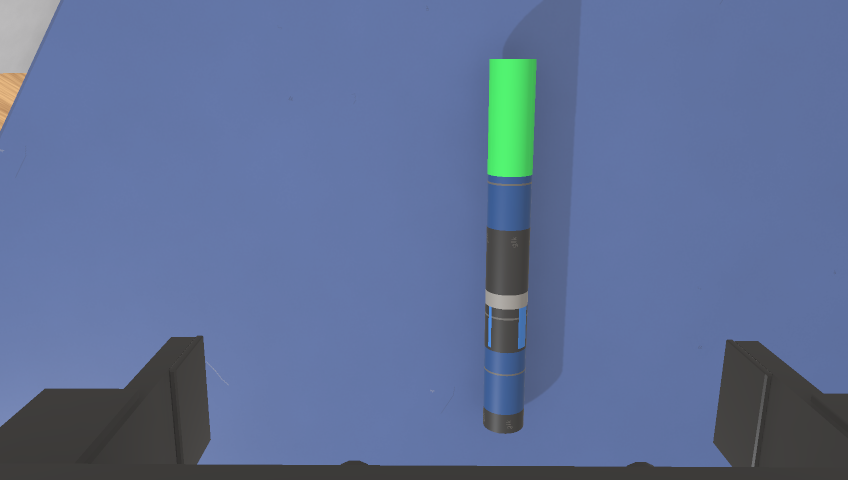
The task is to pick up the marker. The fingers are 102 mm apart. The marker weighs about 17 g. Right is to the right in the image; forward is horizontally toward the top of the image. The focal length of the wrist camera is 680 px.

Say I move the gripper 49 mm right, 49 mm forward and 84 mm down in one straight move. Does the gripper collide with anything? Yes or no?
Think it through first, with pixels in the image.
Path of the gripper's tip: [464, 390] to [608, 113]
Height above the table: 128 mm to 44 mm
Nothing is in the way.
Answer: No

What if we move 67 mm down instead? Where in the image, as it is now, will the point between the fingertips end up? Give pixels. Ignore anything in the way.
[449, 284]

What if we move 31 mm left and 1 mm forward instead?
[306, 384]
